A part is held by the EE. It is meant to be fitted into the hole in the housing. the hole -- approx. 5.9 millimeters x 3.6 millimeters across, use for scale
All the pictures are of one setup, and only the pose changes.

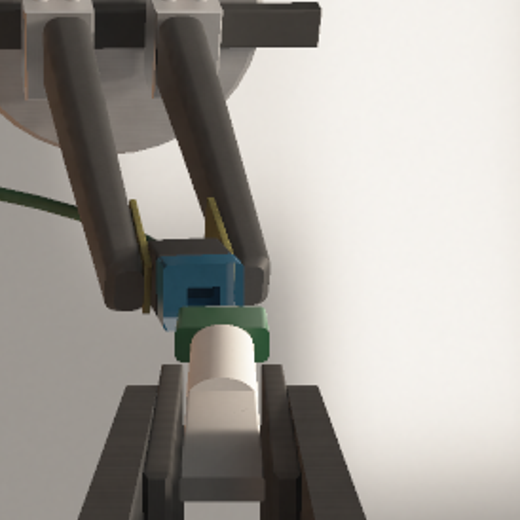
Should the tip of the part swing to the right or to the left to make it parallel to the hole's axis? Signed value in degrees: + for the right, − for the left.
-10.9
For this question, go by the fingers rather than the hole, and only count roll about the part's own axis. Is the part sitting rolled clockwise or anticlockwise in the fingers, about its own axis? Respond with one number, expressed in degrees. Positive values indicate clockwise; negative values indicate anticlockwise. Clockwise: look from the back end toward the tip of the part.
0.0
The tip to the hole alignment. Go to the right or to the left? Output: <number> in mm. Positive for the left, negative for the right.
-0.2
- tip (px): [222, 313]
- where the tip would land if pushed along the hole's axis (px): [202, 287]
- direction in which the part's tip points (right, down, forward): [0.00, -0.19, 0.98]

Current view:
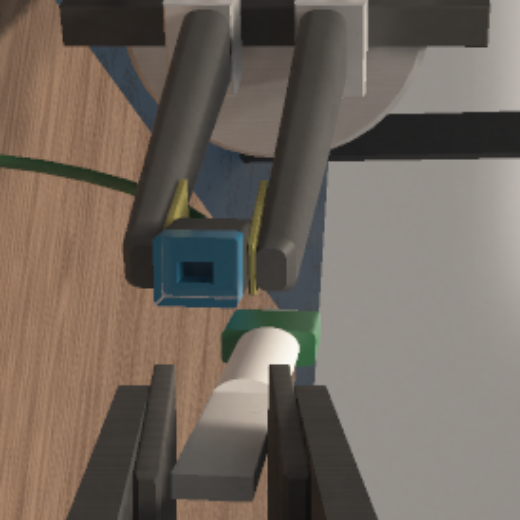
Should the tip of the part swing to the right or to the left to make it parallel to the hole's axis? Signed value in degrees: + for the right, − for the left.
0.0
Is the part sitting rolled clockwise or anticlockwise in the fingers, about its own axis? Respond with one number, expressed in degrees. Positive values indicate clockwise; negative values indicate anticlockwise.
0.0
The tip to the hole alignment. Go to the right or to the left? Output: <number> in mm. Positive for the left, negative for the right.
+14.8
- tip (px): [280, 317]
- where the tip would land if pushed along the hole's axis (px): [284, 308]
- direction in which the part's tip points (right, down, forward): [0.13, -0.18, 0.97]

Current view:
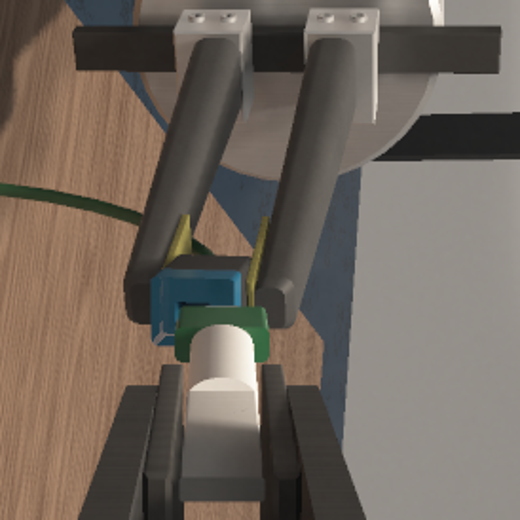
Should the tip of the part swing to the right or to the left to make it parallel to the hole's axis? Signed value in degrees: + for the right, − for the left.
+9.0
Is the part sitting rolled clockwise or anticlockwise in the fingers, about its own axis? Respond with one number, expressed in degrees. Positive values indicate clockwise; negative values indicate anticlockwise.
0.0
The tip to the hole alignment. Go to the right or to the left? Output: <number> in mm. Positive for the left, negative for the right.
+6.1
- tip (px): [222, 313]
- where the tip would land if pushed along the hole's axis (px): [228, 304]
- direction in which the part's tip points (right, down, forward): [0.00, -0.19, 0.98]

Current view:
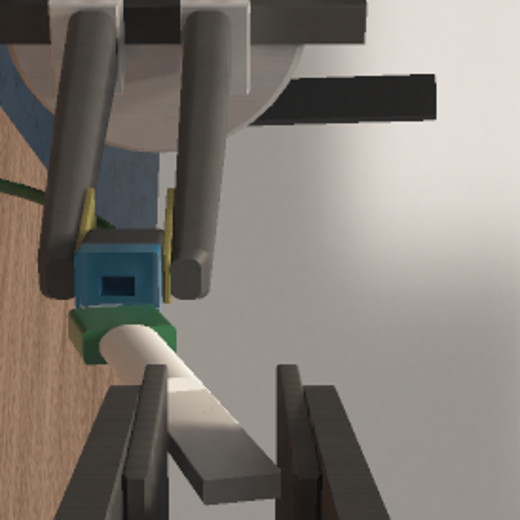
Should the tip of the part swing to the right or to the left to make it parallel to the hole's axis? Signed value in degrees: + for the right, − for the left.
+15.0
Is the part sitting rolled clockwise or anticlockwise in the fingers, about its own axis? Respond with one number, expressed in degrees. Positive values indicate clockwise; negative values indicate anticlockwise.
-0.1
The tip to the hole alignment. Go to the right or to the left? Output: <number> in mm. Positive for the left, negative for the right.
-0.9
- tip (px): [104, 313]
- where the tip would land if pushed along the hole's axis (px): [111, 293]
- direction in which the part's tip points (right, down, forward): [-0.26, -0.20, 0.95]

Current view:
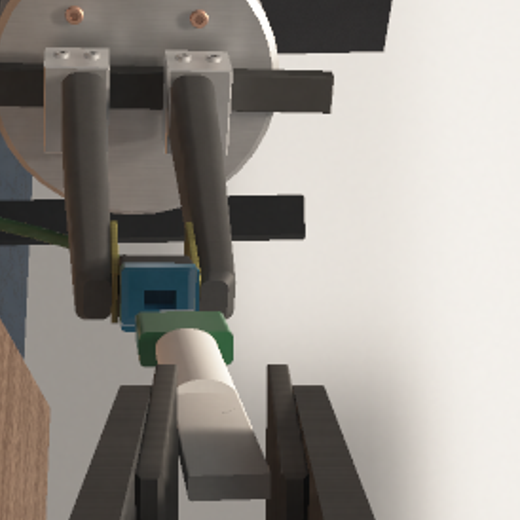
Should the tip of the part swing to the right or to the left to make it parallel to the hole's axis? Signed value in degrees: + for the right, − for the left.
-0.1
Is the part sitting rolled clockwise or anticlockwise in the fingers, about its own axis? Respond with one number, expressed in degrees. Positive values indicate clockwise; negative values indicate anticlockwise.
+0.1
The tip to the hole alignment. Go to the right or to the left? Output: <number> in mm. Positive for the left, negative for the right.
+1.0
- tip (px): [176, 318]
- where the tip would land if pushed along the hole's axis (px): [165, 295]
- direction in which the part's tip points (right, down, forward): [-0.10, -0.18, 0.98]

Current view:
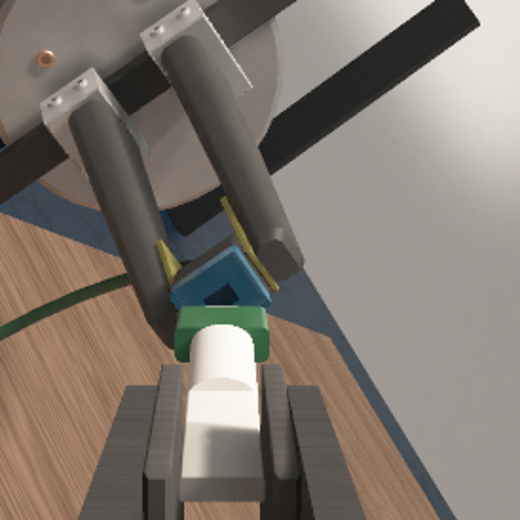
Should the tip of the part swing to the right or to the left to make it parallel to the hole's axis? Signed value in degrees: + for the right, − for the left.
+0.6
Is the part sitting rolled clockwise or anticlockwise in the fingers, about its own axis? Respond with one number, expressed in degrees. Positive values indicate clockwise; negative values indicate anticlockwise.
0.0
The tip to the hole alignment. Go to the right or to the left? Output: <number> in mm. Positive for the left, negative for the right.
+0.5
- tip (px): [222, 313]
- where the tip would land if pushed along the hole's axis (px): [223, 292]
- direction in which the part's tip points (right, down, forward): [0.00, -0.19, 0.98]

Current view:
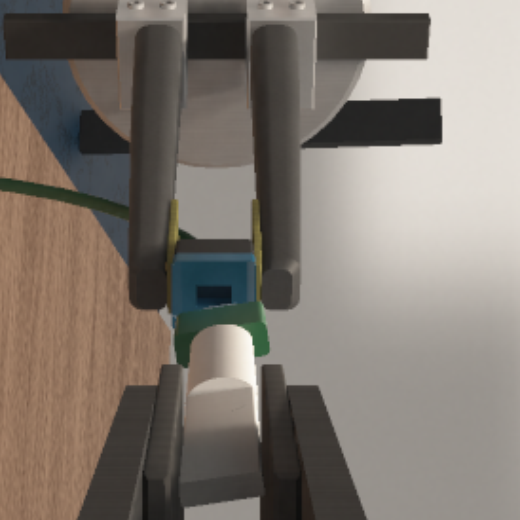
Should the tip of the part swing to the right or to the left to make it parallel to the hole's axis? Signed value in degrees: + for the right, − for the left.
0.0
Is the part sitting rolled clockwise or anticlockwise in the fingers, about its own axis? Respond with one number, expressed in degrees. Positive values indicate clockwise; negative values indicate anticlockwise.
-9.1
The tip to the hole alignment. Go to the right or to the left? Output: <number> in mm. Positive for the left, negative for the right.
+1.3
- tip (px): [221, 313]
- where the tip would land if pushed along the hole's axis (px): [221, 299]
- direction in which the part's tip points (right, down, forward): [0.00, -0.19, 0.98]

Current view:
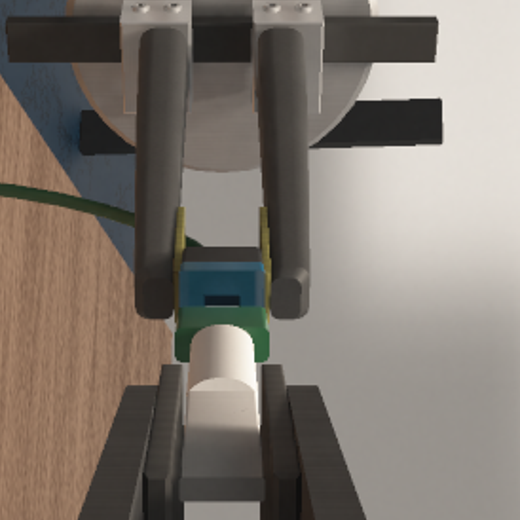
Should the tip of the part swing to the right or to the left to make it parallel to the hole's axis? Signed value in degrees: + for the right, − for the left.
0.0
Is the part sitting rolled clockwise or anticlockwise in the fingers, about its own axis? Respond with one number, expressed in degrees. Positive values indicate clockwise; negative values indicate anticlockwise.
0.0
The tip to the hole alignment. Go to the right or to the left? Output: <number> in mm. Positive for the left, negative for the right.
0.0
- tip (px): [222, 313]
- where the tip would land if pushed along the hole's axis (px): [222, 305]
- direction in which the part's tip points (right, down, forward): [0.00, -0.19, 0.98]
